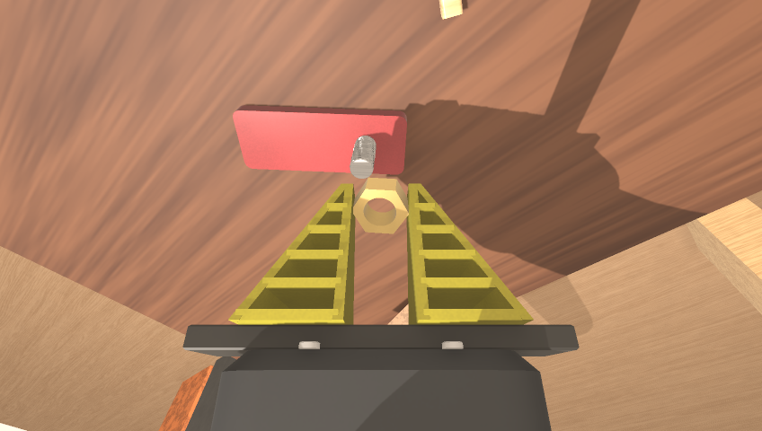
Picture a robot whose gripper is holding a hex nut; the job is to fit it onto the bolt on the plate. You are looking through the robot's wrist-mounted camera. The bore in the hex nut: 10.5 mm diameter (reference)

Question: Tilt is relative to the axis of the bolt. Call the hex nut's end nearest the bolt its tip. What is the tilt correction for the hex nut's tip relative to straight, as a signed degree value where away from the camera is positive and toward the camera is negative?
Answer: -6°
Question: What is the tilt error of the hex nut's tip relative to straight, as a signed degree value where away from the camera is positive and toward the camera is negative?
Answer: +6°
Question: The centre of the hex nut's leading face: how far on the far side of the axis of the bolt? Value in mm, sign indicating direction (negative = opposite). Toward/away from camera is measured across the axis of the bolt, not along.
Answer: -6.1
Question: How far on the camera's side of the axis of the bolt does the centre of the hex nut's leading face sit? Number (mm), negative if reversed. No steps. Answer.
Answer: 6.1
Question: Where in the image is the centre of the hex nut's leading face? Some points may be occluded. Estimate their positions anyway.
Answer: [382, 199]
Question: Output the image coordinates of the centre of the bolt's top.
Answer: [361, 169]
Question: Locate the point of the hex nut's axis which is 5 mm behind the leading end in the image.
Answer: [380, 206]
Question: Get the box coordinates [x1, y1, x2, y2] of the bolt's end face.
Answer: [349, 159, 372, 179]
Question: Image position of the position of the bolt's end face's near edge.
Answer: [362, 159]
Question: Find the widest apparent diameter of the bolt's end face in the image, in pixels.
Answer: 23 px
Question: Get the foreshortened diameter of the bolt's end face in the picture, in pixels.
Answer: 20 px
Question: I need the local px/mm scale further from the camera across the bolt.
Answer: 2.1
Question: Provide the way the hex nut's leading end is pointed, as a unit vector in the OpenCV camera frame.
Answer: [0.08, -0.53, 0.85]
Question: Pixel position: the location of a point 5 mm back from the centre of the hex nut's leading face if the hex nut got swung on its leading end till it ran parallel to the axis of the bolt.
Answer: [381, 208]
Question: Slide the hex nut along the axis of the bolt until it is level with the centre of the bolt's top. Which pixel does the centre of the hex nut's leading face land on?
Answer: [385, 159]
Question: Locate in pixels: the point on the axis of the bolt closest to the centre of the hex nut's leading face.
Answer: [354, 210]
